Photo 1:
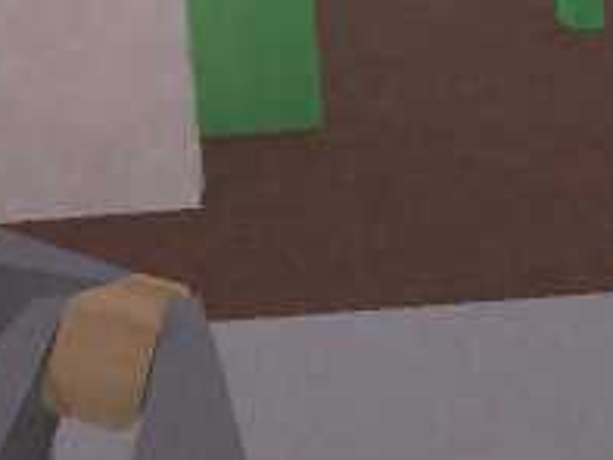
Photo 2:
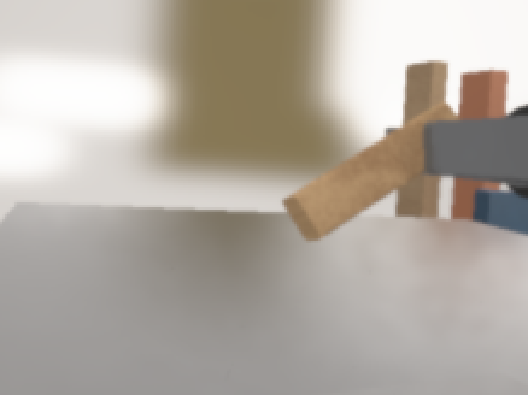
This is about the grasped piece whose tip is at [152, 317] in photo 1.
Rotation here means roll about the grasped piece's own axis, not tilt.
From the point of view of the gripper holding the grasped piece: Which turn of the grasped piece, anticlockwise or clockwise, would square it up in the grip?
Anticlockwise
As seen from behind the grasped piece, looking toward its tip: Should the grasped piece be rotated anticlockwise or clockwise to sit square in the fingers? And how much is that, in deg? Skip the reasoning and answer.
12° anticlockwise
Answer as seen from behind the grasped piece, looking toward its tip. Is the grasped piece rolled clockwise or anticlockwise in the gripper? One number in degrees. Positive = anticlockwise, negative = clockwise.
-12
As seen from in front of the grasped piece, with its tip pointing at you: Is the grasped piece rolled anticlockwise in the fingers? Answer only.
Yes
